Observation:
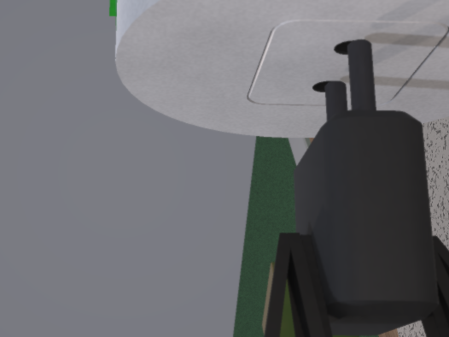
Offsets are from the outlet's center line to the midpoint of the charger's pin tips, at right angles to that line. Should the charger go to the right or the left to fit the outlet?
It should go to the left.

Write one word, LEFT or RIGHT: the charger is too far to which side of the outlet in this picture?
RIGHT

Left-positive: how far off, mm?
-1.7 mm

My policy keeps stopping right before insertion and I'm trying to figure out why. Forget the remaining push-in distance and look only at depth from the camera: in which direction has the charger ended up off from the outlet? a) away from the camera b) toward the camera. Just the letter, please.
b

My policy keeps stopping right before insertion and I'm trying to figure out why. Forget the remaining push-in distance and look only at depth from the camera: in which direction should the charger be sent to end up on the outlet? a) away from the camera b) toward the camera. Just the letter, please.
a
